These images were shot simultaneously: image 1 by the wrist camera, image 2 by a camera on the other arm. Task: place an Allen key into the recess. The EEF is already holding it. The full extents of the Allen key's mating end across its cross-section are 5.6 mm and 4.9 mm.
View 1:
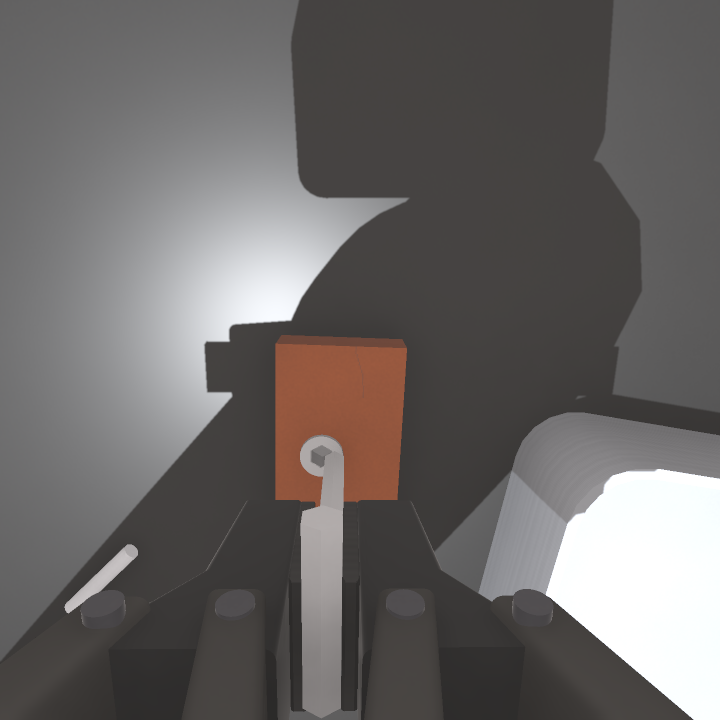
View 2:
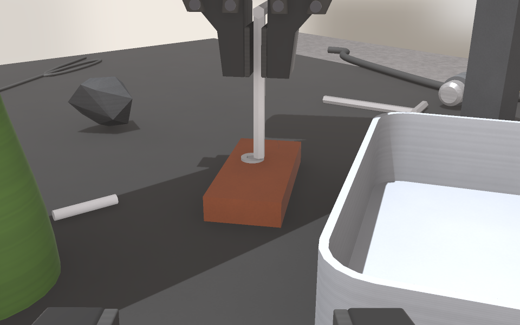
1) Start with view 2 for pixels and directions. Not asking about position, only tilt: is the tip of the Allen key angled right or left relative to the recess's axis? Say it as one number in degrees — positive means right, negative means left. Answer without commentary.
-0.1
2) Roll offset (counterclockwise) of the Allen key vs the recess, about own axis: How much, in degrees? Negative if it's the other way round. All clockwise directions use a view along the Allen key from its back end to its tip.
1.4
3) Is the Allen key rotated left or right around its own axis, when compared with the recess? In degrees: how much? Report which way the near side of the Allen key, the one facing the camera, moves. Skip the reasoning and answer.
Right, 1.4°
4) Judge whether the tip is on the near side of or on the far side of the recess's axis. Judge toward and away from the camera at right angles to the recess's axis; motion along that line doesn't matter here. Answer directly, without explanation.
Near side
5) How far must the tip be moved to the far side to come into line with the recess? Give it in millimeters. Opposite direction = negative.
2
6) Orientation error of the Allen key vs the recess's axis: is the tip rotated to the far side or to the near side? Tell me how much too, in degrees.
Near side, 0.3°
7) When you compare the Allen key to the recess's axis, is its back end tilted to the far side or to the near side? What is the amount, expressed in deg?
Far side, 0.3°
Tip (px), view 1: (334, 460)
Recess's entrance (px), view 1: (321, 456)
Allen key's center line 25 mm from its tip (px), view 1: (331, 511)
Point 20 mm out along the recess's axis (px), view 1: (316, 495)
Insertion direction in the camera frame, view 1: [-0.02, -0.24, 0.97]
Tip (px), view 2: (259, 157)
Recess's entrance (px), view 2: (252, 156)
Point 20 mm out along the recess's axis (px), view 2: (252, 116)
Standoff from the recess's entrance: 0 mm
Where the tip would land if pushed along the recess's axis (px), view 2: (259, 157)
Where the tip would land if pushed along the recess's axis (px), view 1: (334, 460)
